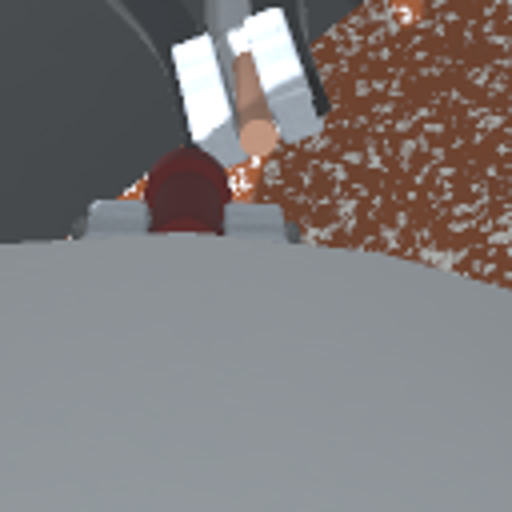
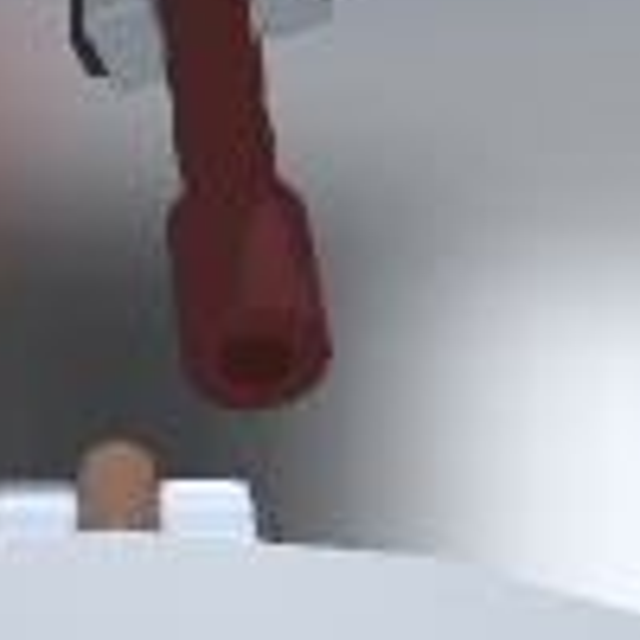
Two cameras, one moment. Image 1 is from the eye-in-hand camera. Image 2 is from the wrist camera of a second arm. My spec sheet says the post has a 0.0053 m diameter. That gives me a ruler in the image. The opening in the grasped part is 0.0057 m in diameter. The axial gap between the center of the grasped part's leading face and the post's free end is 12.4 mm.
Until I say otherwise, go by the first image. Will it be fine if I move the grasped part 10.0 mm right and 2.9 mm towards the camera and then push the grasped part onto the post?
Not yet. Swing the grasped part's rear end 11 degrees away from the camera, pivoting on its leading end. Then make that move, and push it straight on.
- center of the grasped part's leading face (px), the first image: (188,191)
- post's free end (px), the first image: (258,138)
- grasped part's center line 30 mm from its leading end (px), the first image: (186,221)
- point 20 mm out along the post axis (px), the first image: (264,183)
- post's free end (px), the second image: (117,473)
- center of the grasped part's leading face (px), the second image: (256,361)
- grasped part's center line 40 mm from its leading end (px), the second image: (205,16)
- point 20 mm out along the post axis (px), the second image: (117,305)
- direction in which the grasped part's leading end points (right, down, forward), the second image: [0.07, 0.55, -0.83]
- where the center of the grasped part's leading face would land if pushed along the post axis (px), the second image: (265,469)
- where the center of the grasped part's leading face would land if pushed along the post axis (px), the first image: (188,162)

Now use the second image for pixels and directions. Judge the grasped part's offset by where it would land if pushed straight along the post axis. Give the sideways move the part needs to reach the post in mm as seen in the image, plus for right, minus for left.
-10.4 mm

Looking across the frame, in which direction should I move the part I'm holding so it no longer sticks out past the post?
To the left.
